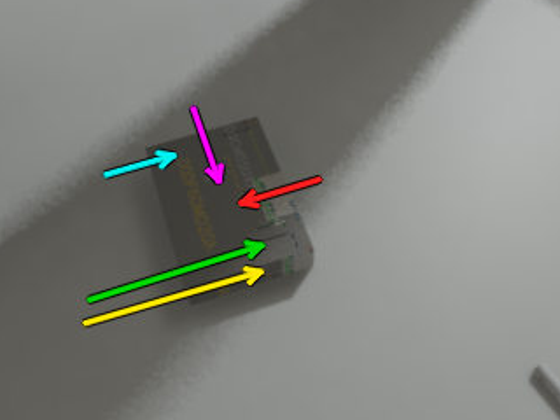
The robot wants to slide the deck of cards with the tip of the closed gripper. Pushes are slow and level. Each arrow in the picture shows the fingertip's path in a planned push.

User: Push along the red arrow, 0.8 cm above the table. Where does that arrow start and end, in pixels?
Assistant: From (319, 179) to (241, 202)

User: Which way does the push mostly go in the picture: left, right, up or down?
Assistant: left

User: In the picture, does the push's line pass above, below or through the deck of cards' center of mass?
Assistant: Through it

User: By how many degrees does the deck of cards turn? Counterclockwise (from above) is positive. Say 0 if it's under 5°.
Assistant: 0
